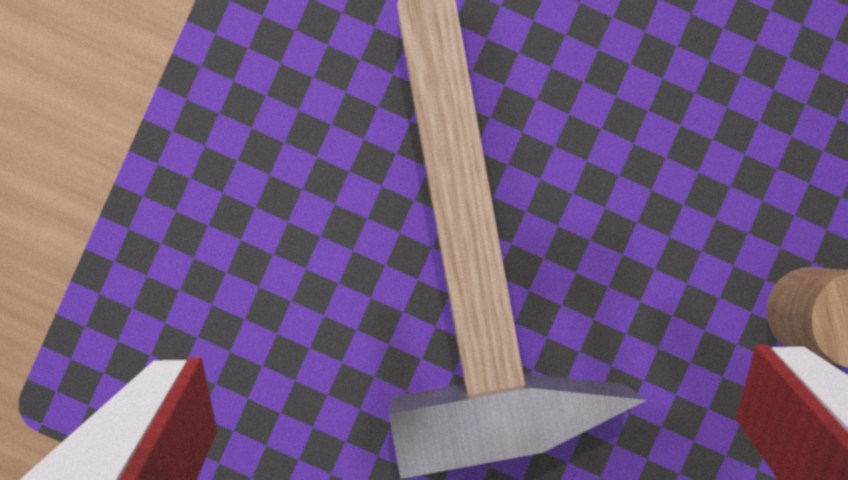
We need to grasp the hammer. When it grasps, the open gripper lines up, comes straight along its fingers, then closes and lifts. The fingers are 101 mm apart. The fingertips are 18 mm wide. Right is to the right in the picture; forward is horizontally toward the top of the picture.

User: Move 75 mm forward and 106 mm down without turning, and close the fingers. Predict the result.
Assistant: The fingers miss it, and close on air.
